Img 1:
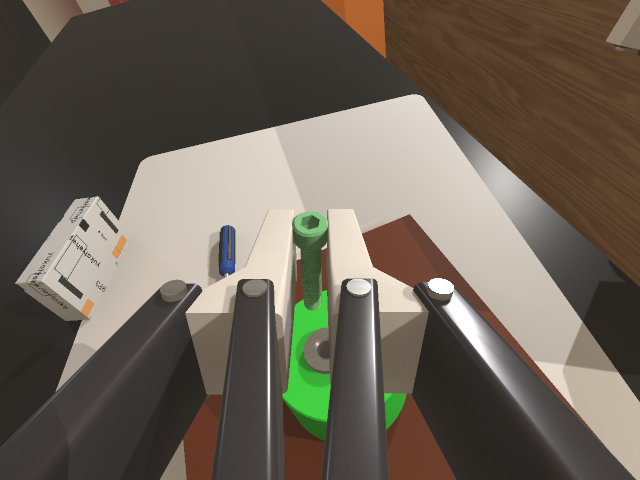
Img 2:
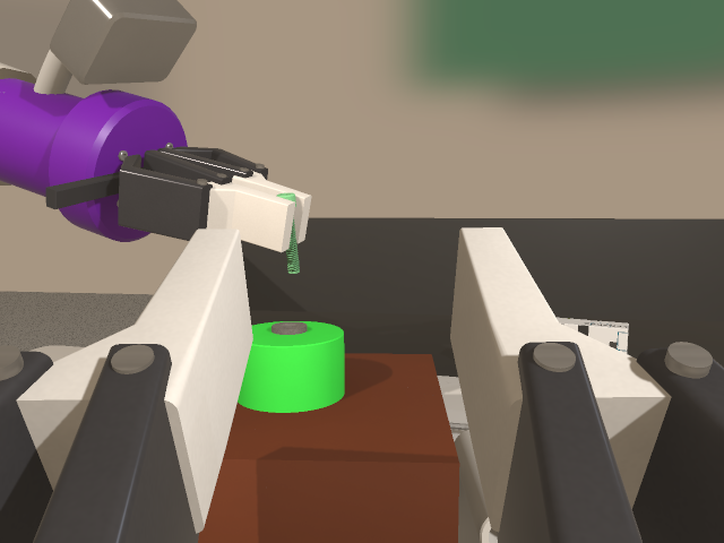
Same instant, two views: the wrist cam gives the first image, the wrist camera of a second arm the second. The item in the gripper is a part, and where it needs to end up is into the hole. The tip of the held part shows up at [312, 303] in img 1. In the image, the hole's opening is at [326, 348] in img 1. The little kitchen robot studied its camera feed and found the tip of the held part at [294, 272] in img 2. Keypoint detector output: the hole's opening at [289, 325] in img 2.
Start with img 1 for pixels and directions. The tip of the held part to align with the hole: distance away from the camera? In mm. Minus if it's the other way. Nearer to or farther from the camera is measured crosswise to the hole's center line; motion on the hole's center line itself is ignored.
-3
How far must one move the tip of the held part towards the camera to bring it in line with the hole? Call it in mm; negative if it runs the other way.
3
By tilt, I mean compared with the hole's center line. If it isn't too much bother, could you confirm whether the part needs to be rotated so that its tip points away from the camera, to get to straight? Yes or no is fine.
No
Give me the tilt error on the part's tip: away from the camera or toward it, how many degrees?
Away from the camera, 3°
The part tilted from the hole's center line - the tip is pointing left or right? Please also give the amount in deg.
10° left
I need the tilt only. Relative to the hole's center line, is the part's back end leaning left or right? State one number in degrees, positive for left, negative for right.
-10
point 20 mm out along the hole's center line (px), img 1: [316, 322]
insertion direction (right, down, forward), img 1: [0.18, 0.67, 0.72]
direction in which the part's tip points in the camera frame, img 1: [0.01, 0.68, 0.74]
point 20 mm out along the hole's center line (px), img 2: [288, 285]
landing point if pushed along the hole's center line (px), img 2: [295, 325]
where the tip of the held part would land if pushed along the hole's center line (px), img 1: [326, 340]
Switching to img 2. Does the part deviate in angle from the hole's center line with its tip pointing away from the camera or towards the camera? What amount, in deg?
9° away
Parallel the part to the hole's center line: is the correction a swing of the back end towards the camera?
no
